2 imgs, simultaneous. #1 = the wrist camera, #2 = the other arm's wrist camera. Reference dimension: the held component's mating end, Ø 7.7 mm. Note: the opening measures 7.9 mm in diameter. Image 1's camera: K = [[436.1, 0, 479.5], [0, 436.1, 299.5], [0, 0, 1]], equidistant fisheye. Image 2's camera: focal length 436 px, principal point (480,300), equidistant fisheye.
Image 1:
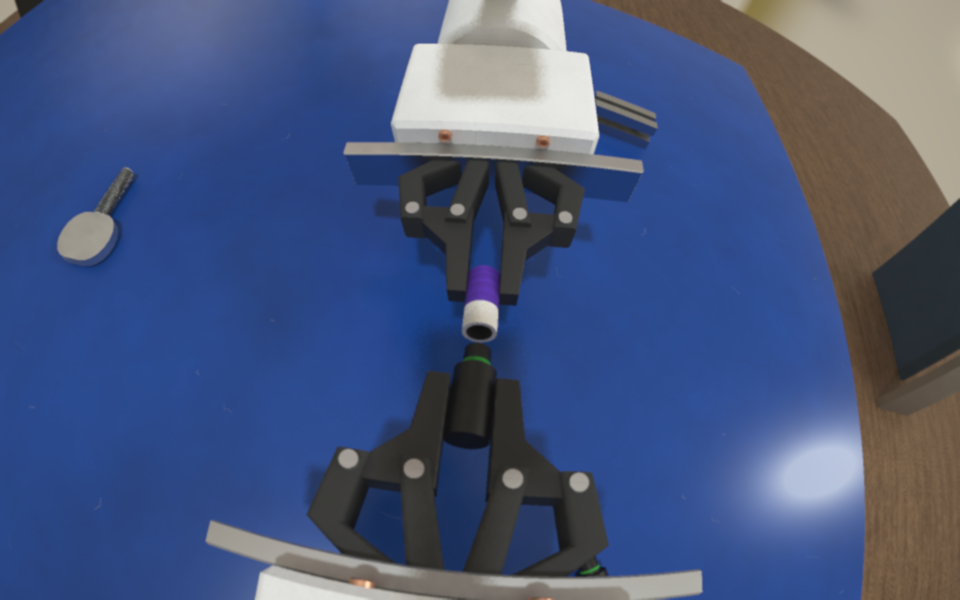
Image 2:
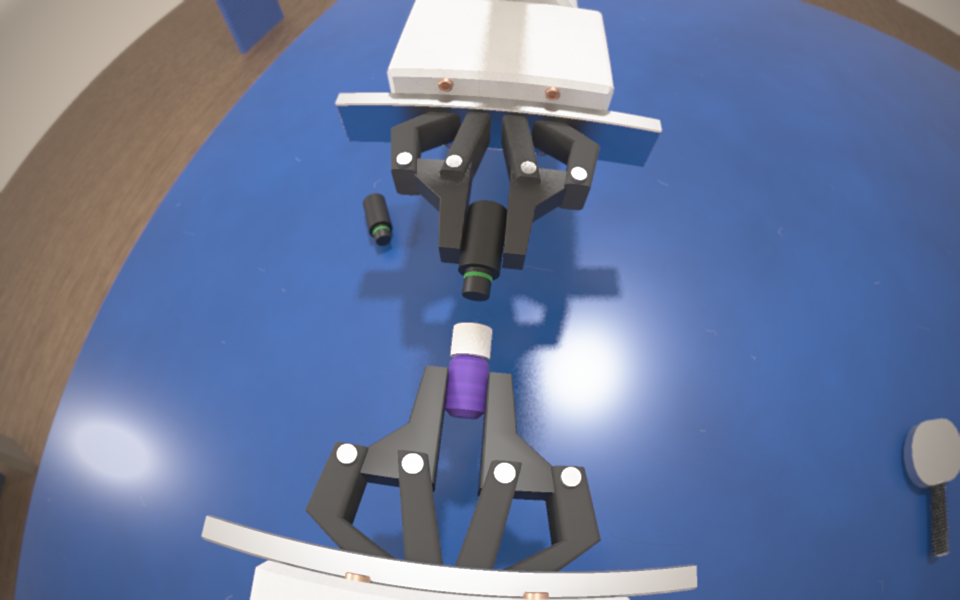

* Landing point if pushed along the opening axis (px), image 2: (472,325)
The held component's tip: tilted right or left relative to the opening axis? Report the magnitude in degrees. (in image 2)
Left, 2°
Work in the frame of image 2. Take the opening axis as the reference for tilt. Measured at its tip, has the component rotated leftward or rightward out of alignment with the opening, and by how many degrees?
Leftward, 2°
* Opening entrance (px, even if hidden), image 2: (473,328)
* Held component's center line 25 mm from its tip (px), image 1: (466,433)
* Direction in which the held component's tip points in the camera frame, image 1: [0.11, -0.76, 0.64]
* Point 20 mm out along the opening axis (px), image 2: (479,262)
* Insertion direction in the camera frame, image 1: [0.07, -0.77, 0.63]
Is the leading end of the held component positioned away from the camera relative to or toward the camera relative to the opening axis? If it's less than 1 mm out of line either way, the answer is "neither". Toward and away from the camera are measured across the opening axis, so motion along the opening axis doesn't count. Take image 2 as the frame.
Toward
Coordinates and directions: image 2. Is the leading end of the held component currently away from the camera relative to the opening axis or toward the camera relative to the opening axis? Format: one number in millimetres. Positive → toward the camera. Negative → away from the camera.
3
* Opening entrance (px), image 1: (479,332)
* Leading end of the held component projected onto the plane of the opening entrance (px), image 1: (480,326)
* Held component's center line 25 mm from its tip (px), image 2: (487,217)
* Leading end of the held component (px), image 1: (478,350)
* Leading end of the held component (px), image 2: (475,296)
